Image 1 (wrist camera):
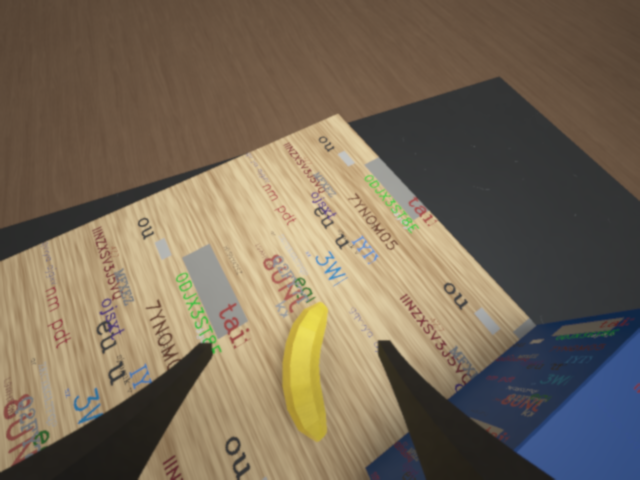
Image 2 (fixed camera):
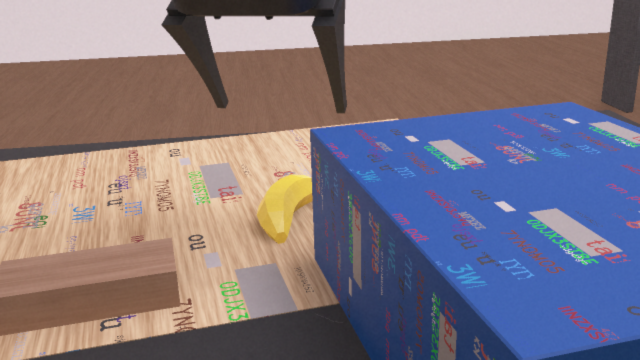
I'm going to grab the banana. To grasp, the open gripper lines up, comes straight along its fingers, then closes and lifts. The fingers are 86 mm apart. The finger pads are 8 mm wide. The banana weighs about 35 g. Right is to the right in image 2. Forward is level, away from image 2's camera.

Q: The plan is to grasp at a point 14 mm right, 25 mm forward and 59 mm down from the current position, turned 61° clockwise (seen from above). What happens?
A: A finger catches its edge, and pushes it aside.
